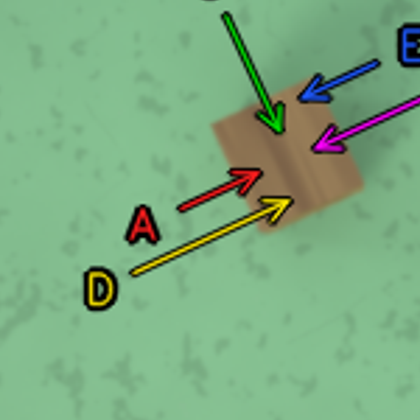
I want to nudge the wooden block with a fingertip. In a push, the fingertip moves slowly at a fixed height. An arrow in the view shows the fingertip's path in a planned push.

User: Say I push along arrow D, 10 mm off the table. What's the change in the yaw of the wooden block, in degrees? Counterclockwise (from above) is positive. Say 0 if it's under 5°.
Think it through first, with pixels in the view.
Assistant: The push goes from [133, 273] to [287, 201].
In the view, it goes mostly right.
The center of mass is at [291, 159].
The push's line passes below the center of mass.
Pushing right, below the center of mass, turns it counterclockwise.
Answer: 29
